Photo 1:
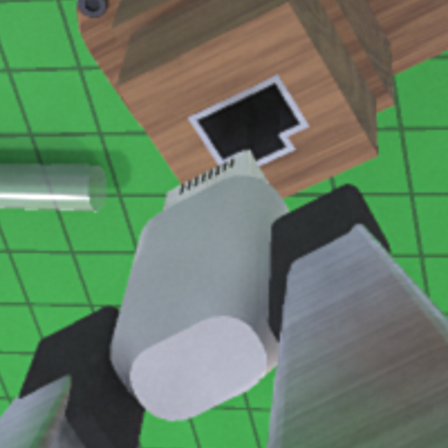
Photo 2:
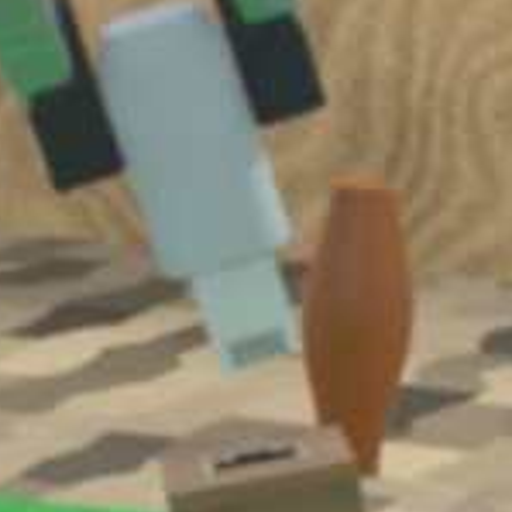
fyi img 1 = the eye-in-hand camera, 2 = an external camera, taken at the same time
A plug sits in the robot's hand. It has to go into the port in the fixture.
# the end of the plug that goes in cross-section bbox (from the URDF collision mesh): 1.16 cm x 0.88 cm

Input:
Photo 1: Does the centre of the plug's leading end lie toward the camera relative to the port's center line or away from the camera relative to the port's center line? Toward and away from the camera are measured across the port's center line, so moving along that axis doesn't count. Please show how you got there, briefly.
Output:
Photo 1: tip at (221, 192), port at (248, 122)
Photo 2: tip at (260, 354), port at (254, 459)
Let g be the gap along the axis, d the offset away from photo 1's camera, and s the offset to the right in photo 1
s ≈ -2.3 mm
In photo 1 it looks 9.1 mm out along the axis: 0.48 g + 0.88 d + 0.01 s = 9.1
In photo 2 it looks 13.9 mm out along the axis: 0.98 g + 0.17 d + 0.11 s = 13.9
Solving: g = 14.0 mm, d = 2.7 mm
Final answer: away

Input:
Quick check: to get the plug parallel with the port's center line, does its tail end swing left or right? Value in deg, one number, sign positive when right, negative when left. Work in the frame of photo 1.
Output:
0

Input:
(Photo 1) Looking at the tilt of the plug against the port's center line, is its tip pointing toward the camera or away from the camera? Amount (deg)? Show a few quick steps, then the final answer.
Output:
If it were straight, the plug would be seen about 32° from end-on
It's seen about 19° from end-on
Its tail end leans 32 - 19 = 13° toward the camera, so its tip points away from the camera
Final answer: away, 13°

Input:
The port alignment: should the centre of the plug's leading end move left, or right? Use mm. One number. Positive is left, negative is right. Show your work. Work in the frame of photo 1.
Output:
Tip at (221, 192), port at (248, 122)
Gap along the axis ≈ 14.0 mm
Pushed straight in, it lands at (228, 137)
Its miss has a component of 17.6 px left
Scale that way ≈ 7.58 px/mm
Offset = 17.6 / 7.58 = 2.3 mm
Final answer: -2.3
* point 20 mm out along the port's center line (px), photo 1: (239, 202)
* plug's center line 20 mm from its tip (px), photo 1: (213, 251)
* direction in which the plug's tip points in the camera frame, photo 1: [0.00, -0.37, 0.93]
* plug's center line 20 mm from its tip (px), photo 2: (215, 221)
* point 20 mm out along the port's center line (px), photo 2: (227, 317)
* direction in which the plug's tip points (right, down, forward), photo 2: [0.26, 0.86, 0.43]
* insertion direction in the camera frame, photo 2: [0.17, 0.95, 0.26]
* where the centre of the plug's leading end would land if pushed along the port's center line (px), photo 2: (279, 454)
